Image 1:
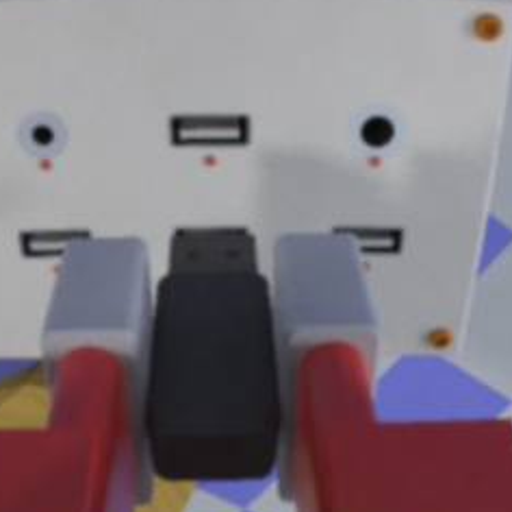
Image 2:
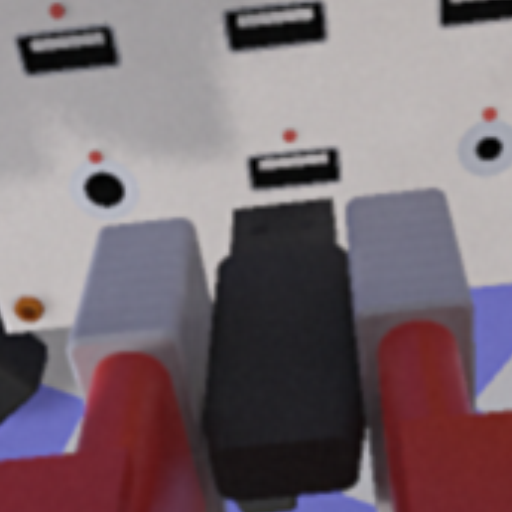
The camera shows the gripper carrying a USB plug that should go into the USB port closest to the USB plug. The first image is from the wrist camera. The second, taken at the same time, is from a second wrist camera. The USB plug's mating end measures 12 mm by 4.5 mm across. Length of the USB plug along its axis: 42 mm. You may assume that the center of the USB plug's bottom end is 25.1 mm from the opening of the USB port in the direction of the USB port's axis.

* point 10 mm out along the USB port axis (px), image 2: (294, 205)
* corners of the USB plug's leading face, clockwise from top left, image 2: (232, 207), (333, 195), (337, 228), (238, 239)
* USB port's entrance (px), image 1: (209, 130)
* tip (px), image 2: (285, 218)
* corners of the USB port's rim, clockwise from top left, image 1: (170, 116), (248, 115), (248, 144), (171, 145)
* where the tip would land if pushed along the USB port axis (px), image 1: (213, 170)
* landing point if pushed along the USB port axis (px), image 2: (284, 123)
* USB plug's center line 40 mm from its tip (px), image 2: (285, 455)
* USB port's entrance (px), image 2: (294, 169)
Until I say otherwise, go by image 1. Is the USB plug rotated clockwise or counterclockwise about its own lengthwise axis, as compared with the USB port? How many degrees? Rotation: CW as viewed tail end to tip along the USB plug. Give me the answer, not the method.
counterclockwise, 1°
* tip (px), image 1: (213, 247)
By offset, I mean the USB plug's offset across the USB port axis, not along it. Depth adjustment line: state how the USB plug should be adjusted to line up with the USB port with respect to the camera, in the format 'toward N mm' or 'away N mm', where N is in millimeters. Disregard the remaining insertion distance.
toward 7 mm
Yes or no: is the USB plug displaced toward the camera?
No
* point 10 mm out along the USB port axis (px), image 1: (209, 156)
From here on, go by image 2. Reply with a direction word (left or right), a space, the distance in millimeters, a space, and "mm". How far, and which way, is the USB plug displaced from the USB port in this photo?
left 1 mm
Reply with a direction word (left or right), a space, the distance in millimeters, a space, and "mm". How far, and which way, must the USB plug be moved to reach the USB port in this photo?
right 1 mm
